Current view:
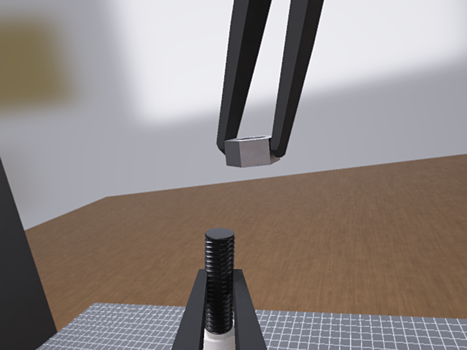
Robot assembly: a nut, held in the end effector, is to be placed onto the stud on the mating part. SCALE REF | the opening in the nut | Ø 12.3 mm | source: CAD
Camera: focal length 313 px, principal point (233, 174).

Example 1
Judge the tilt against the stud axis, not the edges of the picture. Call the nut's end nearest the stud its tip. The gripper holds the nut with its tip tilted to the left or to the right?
The tip is tilted to the right.

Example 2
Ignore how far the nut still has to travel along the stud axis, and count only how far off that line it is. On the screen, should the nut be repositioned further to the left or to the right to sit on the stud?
It should be repositioned further to the left.

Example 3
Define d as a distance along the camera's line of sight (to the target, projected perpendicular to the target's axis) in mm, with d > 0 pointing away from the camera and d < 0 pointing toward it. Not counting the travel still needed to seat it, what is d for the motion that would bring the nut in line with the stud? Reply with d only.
-12.7

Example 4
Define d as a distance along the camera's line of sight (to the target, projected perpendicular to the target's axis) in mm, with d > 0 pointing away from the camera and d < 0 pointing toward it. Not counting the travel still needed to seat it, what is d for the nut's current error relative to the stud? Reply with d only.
12.7

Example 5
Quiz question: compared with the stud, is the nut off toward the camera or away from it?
Away from it
